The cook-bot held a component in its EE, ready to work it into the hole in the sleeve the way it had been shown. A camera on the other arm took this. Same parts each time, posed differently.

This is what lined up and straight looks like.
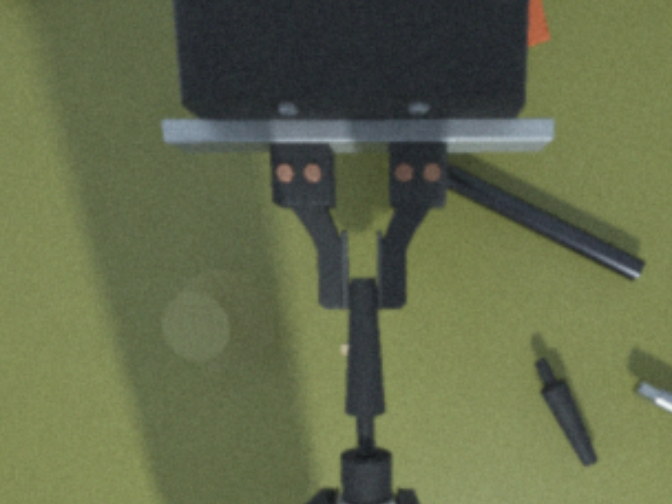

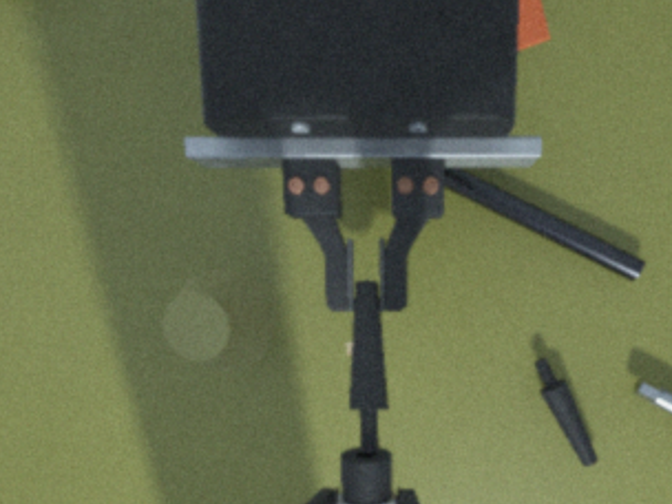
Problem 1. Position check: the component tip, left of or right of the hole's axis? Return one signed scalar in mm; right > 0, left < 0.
+1
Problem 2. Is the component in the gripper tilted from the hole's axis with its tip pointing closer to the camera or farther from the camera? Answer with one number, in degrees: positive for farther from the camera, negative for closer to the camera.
-16
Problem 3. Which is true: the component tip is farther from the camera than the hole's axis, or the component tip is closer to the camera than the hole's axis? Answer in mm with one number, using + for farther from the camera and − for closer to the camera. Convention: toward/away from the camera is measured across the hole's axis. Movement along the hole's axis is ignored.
0
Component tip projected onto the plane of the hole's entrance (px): [369, 454]
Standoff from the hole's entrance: 1 mm

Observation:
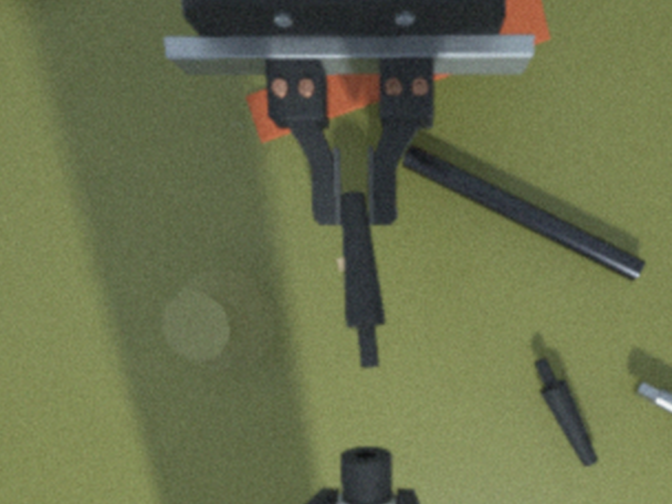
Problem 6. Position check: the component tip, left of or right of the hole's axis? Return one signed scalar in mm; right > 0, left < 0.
+2
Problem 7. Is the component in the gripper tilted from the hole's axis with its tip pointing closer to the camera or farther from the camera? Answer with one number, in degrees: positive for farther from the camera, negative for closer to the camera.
-13
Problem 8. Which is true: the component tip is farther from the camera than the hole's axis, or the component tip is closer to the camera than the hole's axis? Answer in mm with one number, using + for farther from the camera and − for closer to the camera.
+4
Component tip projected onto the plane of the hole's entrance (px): [371, 450]
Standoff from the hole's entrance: 29 mm

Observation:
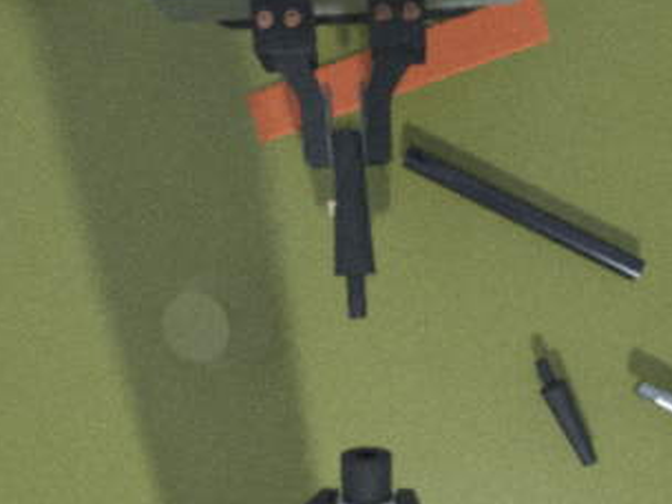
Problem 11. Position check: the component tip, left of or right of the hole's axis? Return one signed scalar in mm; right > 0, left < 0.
-2
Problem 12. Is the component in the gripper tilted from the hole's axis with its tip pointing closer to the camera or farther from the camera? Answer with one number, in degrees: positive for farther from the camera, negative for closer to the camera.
-5
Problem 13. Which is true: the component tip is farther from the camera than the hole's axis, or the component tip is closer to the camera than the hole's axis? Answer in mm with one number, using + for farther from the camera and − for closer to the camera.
+4
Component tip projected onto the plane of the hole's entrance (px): [360, 451]
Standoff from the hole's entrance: 45 mm

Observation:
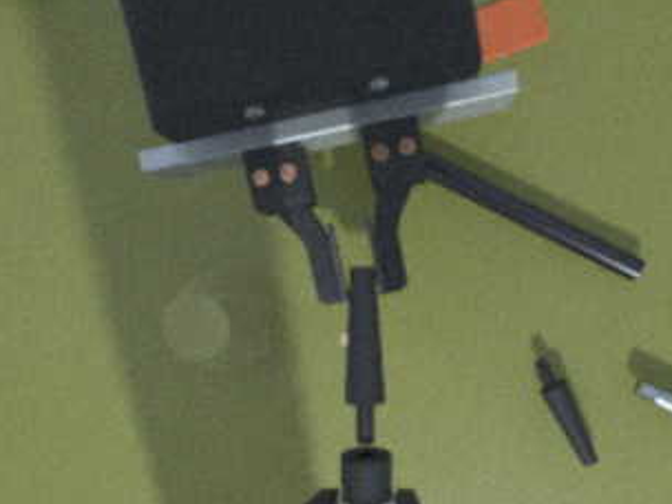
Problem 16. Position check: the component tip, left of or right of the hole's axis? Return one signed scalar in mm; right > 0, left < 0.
0
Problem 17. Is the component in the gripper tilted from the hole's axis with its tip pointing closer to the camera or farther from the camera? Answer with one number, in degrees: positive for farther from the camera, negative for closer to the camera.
0
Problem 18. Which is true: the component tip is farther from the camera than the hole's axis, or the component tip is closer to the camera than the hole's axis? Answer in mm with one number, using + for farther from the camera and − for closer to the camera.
0
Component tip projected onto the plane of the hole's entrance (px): [366, 454]
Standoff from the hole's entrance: 4 mm

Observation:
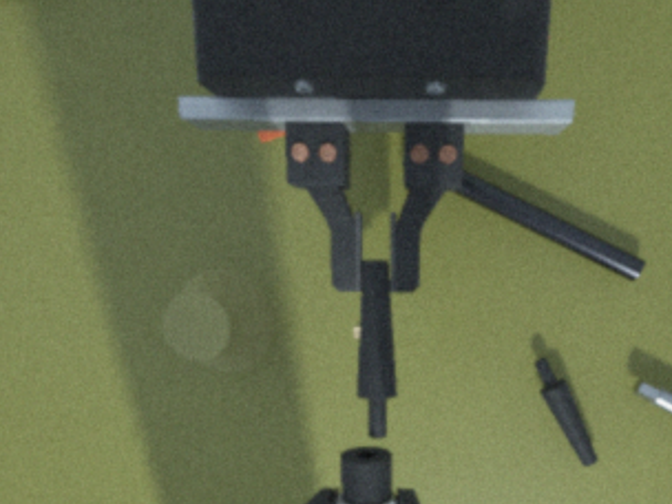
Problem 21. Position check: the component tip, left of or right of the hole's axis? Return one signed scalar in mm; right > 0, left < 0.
+4
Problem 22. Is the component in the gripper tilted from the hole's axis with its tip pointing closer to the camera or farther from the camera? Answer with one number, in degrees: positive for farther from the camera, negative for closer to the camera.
0
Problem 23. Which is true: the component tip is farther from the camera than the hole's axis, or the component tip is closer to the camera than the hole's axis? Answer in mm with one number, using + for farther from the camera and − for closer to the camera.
+1
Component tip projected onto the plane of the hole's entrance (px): [377, 453]
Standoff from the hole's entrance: 6 mm

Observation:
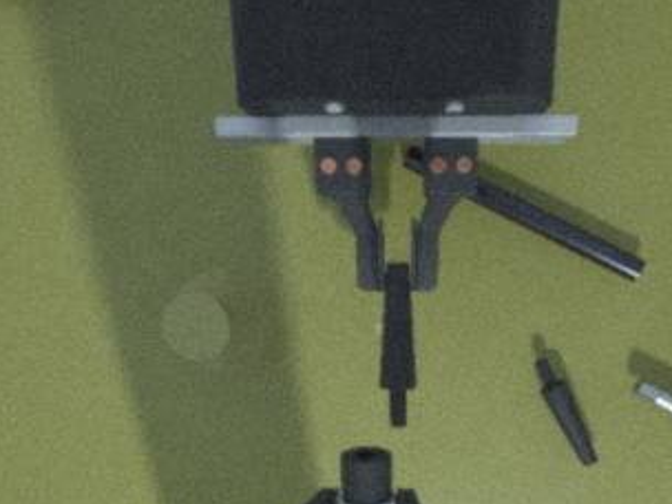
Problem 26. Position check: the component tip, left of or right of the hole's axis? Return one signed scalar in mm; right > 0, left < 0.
+11
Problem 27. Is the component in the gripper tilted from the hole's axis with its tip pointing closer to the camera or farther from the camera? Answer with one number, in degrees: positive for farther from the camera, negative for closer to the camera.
-2
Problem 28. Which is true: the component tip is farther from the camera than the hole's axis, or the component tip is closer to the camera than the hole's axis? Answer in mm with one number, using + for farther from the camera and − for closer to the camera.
+14
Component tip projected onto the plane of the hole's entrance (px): [398, 440]
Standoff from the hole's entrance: 6 mm

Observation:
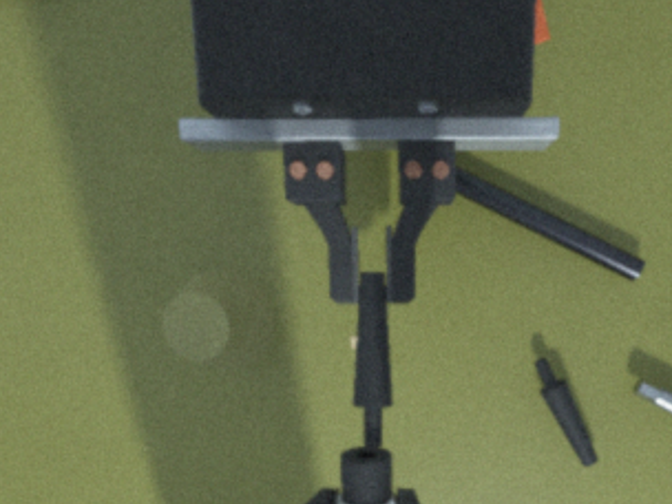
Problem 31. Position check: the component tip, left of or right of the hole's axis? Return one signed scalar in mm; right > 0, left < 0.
+2
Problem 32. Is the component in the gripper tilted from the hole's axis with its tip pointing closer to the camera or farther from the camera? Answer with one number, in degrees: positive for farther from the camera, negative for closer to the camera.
-3
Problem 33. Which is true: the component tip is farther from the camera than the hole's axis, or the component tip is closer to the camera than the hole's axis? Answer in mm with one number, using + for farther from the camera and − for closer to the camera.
+2
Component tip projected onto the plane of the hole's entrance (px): [373, 452]
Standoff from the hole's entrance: 2 mm
